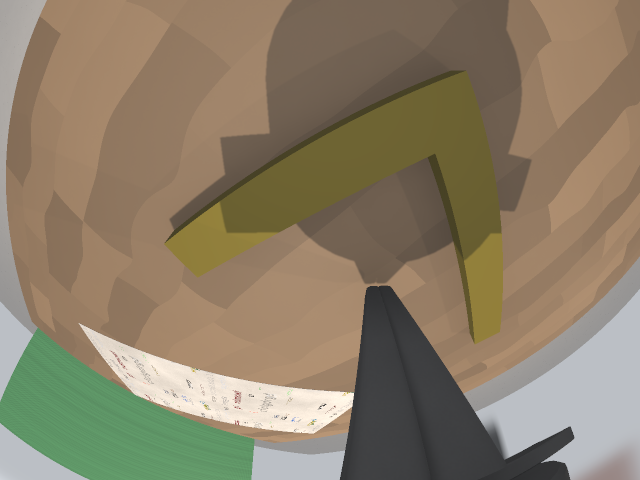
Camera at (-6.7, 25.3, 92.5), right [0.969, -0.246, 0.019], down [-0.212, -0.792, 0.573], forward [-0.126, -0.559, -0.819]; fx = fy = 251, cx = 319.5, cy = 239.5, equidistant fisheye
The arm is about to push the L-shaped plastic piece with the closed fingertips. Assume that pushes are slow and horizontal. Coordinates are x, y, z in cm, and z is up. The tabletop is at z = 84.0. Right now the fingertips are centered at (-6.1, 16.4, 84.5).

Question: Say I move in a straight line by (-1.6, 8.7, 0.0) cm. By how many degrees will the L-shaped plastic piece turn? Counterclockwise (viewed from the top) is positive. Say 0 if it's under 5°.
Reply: -13

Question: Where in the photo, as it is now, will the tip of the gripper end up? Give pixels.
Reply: (288, 101)

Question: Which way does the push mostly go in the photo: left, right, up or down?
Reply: up

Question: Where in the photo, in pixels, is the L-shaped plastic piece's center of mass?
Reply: (423, 237)

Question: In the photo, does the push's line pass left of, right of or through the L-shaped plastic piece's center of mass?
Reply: Left of it

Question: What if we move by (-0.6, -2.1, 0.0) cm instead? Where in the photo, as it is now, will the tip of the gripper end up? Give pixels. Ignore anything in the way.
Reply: (369, 318)

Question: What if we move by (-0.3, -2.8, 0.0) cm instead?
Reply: (377, 324)

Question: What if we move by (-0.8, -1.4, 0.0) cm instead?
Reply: (363, 311)

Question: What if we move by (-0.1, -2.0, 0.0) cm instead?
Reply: (379, 314)
